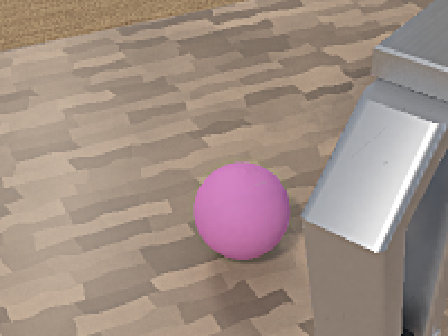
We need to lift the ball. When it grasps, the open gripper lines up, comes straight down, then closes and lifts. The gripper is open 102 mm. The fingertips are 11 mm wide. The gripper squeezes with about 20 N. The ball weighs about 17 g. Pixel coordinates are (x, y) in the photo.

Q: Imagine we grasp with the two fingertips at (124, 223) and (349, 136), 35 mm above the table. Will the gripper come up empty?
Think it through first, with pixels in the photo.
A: Way in: clear.
The fingers overlap it by 3 mm from their tips.
They meet a corner or a slope.
That's too steep for friction to hold.
Answer: Yes
